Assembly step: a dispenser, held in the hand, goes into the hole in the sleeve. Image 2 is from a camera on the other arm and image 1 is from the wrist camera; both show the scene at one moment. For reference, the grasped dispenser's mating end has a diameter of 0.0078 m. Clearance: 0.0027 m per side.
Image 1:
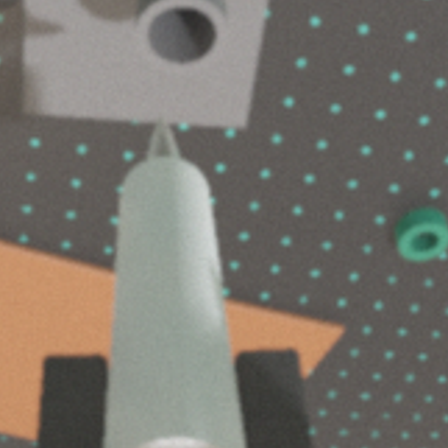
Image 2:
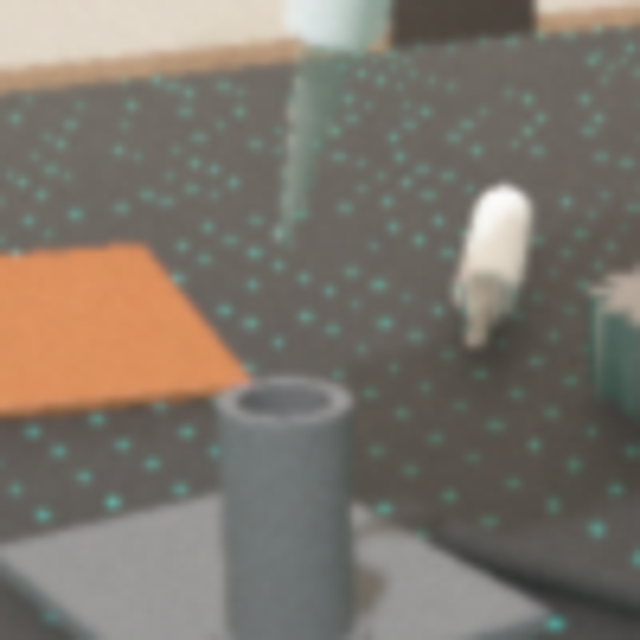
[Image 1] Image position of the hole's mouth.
(182, 35)
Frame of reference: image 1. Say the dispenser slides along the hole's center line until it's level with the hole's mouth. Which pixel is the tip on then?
(161, 54)
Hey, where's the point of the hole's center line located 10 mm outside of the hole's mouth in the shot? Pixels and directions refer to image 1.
(183, 66)
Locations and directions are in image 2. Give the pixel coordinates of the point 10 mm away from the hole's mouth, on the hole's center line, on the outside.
(282, 329)
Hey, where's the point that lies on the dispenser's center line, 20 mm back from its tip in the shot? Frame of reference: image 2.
(312, 116)
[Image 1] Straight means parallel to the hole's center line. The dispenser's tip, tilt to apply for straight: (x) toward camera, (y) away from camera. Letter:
x
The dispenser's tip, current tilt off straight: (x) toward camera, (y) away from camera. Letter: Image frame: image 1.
y
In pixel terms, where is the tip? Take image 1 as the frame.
(161, 121)
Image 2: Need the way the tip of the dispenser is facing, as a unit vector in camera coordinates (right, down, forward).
[-0.23, 0.87, 0.44]
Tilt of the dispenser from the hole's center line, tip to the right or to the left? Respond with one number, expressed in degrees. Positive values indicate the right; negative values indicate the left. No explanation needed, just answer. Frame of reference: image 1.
-1.0
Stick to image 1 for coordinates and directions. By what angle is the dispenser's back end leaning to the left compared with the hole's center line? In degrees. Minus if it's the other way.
-1.0
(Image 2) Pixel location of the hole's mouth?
(284, 400)
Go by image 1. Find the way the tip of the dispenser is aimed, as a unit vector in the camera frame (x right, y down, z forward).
[-0.04, -0.26, 0.97]
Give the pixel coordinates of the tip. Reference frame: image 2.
(284, 244)
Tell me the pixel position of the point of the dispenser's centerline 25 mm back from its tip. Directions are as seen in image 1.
(163, 175)
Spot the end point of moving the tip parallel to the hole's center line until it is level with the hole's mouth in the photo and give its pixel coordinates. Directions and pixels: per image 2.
(286, 385)
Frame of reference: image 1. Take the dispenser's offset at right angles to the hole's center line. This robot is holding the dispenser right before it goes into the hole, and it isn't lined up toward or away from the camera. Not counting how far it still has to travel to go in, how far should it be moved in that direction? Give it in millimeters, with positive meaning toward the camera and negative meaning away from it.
+4.5 mm
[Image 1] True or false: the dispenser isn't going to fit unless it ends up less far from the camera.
True
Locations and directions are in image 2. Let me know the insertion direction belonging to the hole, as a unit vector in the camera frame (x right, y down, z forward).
[-0.01, 0.98, 0.19]
